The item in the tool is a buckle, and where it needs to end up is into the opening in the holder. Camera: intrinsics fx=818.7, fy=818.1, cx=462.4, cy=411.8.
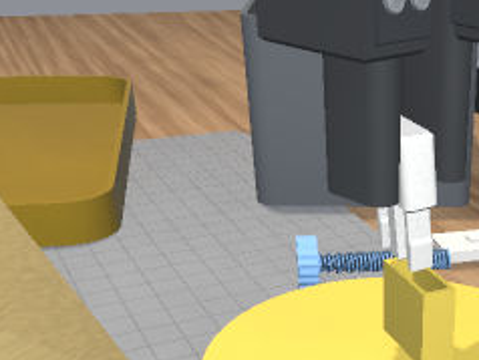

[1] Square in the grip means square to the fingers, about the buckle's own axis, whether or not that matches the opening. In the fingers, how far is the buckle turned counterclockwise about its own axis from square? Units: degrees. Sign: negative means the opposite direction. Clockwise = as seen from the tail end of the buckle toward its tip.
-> -22
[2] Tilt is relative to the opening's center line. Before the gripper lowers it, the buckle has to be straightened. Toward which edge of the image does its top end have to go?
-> Right
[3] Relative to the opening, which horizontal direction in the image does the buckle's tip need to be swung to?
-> Left
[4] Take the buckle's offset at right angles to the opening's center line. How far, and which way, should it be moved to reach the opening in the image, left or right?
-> 3.7 mm right
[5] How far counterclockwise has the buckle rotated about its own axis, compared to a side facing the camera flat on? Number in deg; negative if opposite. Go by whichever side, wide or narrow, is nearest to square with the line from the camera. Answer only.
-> 25
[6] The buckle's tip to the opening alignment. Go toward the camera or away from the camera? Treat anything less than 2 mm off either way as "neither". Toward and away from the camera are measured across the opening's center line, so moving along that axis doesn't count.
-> neither
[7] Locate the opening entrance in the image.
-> (418, 273)
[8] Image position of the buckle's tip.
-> (405, 255)
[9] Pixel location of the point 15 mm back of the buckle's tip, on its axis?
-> (401, 203)
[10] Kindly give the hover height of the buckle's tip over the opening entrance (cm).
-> 0.53 cm
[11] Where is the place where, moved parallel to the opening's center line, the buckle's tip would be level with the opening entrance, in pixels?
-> (405, 273)
